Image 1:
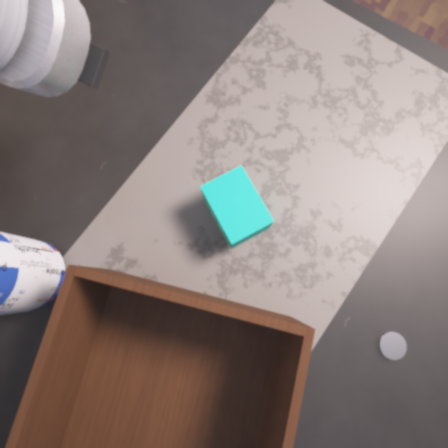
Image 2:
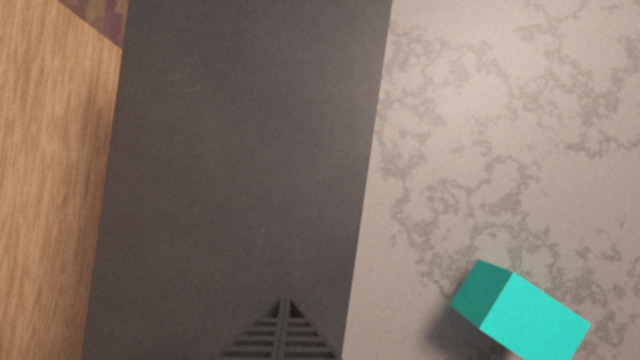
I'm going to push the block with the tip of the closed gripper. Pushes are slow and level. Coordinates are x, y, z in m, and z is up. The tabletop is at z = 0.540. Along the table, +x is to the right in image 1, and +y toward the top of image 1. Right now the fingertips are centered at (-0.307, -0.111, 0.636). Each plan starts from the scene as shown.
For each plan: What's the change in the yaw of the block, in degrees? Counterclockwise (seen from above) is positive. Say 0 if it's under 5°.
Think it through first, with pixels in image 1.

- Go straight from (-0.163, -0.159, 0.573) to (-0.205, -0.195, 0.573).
Center of mass: (236, 209)
Path: (263, 153) to (218, 191)
Looking along the push, its line passes 0.021 m right of the center of mass.
Pushing on the right turns it counterclockwise.
Answer: 54

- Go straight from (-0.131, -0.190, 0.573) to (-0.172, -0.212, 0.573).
Center of mass: (236, 209)
Path: (300, 186) to (255, 210)
Looking along the push, its line passes 0.012 m left of the center of mass.
Pushing on the left turns it clockwise.
Answer: -28

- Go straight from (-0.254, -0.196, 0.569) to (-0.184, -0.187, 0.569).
Center of mass: (236, 209)
Path: (164, 194) to (240, 184)
Looking along the push, its line passes 0.020 m left of the center of mass.
Pushing on the left turns it clockwise.
Answer: -47
